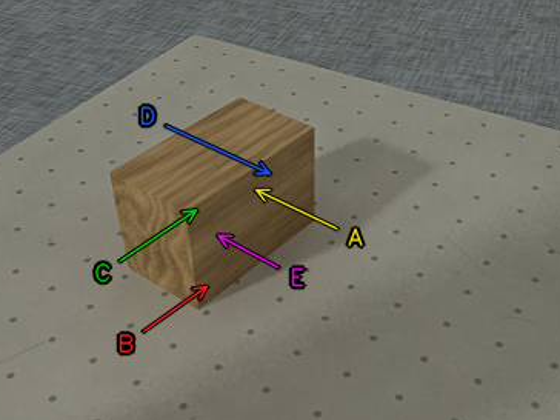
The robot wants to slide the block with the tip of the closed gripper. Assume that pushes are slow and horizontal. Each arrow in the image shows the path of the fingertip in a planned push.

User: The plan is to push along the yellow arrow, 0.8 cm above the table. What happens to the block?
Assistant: It slides, and turns counterclockwise by about 35° (seen from above).
